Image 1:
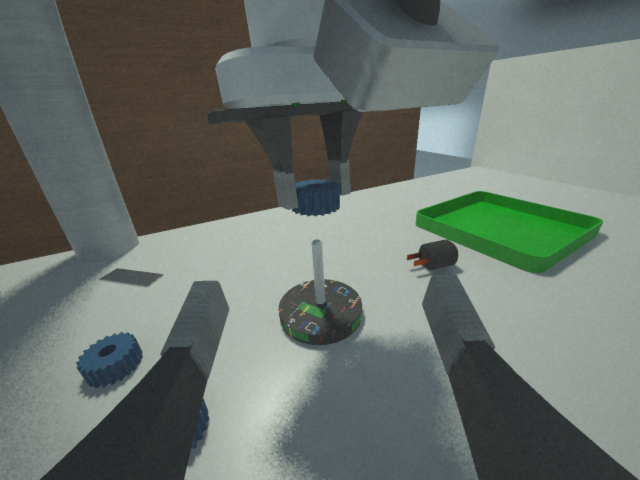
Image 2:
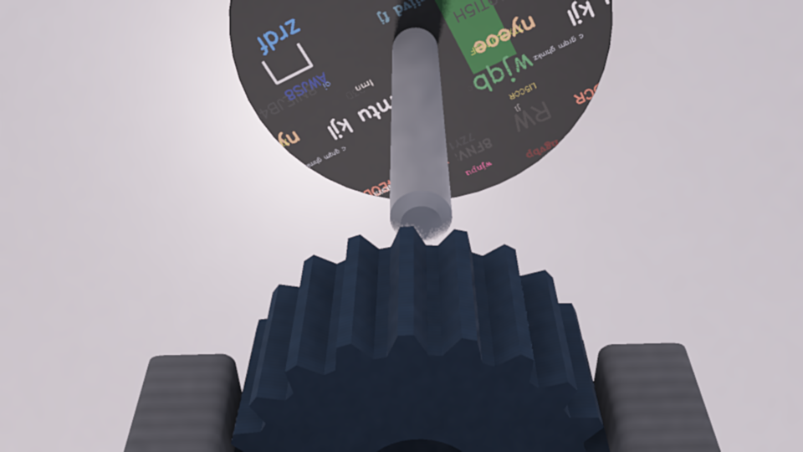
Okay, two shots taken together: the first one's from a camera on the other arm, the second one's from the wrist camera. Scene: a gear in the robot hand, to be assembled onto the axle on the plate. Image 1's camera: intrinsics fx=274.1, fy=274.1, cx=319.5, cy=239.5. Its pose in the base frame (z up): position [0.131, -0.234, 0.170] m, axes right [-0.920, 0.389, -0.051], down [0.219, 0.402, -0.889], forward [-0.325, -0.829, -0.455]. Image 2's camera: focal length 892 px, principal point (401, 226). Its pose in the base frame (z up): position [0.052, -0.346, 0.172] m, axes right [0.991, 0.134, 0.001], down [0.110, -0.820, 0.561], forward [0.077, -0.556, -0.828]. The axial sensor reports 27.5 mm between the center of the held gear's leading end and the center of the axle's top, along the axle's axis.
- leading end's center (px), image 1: (315, 207)
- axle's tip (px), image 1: (316, 240)
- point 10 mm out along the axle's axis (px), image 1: (315, 229)
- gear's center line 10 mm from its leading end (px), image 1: (315, 194)
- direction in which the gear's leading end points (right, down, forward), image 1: [0.04, 0.89, 0.45]
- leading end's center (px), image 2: (418, 361)
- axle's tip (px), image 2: (421, 223)
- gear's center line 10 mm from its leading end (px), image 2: (419, 430)
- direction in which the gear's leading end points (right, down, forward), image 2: [0.01, -0.56, 0.83]
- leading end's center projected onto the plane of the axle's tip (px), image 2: (414, 221)
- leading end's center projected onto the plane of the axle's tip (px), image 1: (317, 240)
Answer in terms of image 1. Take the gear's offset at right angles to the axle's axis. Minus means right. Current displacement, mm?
-0.9 mm
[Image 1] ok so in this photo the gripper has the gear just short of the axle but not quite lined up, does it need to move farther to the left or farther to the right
farther to the left
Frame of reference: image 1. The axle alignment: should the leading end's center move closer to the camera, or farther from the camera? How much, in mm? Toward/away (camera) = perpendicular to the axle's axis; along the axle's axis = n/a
0.2 mm closer
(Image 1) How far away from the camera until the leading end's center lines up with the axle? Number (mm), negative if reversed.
-0.2
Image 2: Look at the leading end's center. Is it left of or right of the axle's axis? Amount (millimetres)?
0.8 mm left
